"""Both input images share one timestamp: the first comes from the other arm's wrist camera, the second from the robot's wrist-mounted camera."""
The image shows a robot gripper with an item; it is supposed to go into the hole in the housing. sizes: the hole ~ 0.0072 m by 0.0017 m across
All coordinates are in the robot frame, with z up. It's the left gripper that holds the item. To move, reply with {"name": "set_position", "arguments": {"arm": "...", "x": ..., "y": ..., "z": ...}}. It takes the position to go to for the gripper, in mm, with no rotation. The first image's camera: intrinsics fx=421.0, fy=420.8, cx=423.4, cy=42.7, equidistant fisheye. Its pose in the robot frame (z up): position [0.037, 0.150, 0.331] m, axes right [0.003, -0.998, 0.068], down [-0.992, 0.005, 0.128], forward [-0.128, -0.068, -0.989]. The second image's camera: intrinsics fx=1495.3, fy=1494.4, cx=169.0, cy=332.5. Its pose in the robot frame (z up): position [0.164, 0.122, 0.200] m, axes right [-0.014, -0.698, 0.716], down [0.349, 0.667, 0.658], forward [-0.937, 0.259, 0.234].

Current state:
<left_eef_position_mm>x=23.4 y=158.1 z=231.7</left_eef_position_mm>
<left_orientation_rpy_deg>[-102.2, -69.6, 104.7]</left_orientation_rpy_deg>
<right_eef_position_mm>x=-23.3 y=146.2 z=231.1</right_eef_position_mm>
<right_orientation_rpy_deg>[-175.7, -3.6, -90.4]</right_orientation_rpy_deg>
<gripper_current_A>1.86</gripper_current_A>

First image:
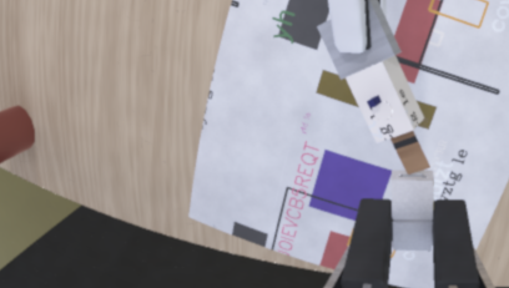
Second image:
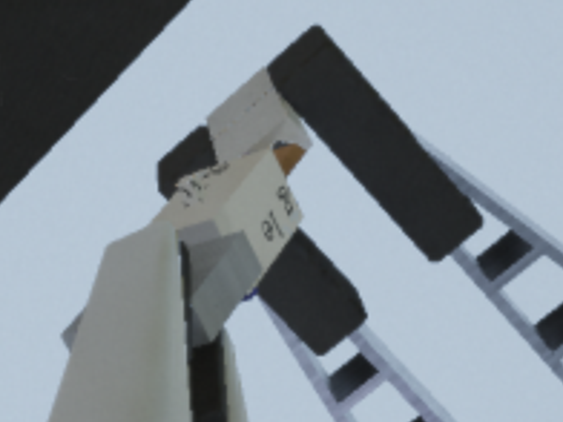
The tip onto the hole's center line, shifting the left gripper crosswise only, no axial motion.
{"name": "set_position", "arguments": {"arm": "left", "x": 23.4, "y": 159.9, "z": 231.5}}

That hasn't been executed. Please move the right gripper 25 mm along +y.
{"name": "set_position", "arguments": {"arm": "right", "x": -23.3, "y": 171.2, "z": 231.1}}

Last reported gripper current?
1.86 A
